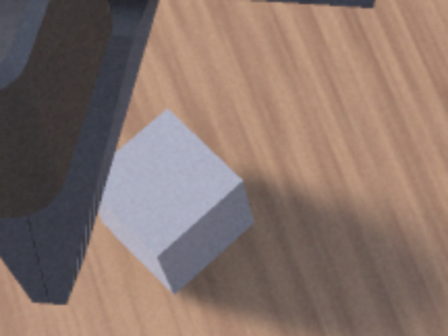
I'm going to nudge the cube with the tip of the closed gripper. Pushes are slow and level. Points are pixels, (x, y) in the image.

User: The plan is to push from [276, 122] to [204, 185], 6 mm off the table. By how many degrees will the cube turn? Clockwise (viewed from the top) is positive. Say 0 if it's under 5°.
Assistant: 0
